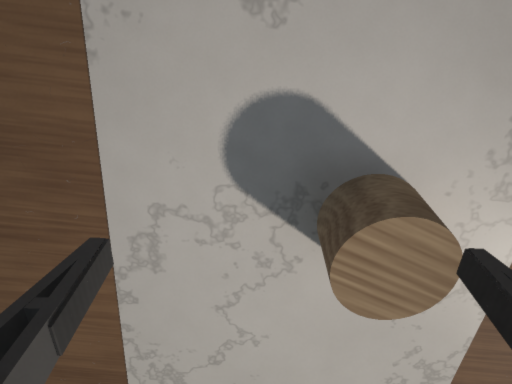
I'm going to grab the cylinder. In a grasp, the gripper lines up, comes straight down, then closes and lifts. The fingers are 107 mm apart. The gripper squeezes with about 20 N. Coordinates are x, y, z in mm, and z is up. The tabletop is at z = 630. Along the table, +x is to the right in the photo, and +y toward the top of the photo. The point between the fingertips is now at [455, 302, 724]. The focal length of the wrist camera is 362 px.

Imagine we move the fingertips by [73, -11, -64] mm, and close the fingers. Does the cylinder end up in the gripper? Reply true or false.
false

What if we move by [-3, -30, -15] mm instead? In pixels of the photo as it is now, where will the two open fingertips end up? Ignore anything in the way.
[133, 293] and [413, 300]

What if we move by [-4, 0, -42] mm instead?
[138, 189] and [399, 196]
